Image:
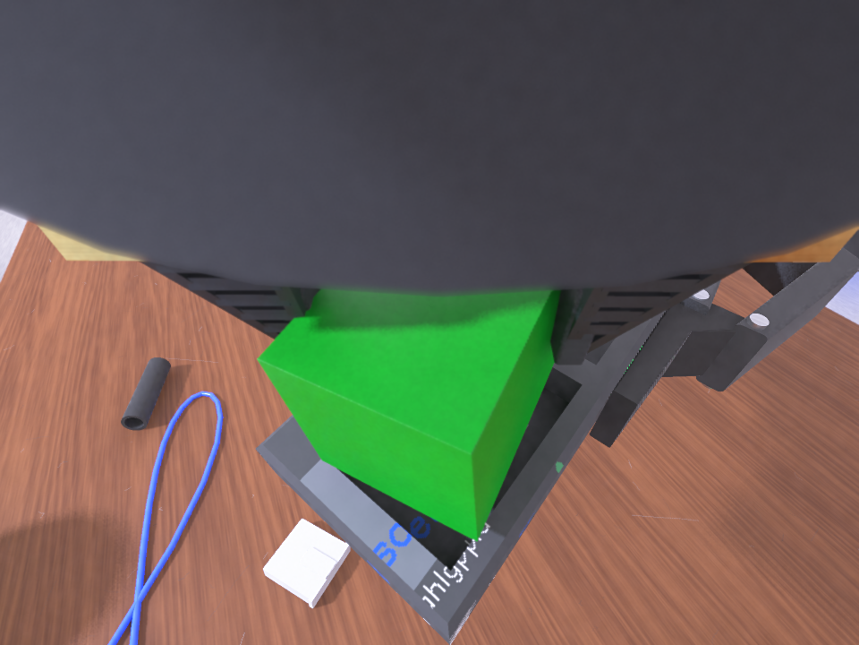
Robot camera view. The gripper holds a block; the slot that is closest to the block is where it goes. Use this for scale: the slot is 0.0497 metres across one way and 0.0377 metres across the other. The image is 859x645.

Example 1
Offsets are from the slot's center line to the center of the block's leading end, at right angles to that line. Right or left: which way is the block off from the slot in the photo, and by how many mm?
Left, 0.8 mm

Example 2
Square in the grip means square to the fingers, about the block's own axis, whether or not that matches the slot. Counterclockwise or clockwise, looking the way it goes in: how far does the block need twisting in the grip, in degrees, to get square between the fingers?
counterclockwise, 27 degrees

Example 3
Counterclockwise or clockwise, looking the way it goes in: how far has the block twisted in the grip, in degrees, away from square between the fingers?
clockwise, 27 degrees

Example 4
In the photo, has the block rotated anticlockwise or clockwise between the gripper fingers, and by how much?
It has rotated 27° clockwise between the fingers.

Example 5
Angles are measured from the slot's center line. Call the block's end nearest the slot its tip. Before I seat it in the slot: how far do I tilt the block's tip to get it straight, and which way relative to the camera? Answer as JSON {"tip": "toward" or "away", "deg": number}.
{"tip": "away", "deg": 3}

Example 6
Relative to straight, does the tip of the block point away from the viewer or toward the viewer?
toward

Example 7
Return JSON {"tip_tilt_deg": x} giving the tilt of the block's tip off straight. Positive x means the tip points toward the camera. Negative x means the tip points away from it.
{"tip_tilt_deg": 3}

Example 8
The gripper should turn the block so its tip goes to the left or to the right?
So the tip goes to the left.

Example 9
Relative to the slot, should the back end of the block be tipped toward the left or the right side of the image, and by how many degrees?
Toward the right side, 3 degrees

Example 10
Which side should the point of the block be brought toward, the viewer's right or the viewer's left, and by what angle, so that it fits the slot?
The viewer's left, 3°

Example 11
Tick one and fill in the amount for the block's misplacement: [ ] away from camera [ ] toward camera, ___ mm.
Away from camera, 0.7 mm

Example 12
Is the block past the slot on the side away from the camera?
Yes

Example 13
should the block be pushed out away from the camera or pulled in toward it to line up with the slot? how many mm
pulled in toward the camera, 0.7 mm

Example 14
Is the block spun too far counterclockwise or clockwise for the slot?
Counterclockwise

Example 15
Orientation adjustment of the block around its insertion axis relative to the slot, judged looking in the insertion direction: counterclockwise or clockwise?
clockwise
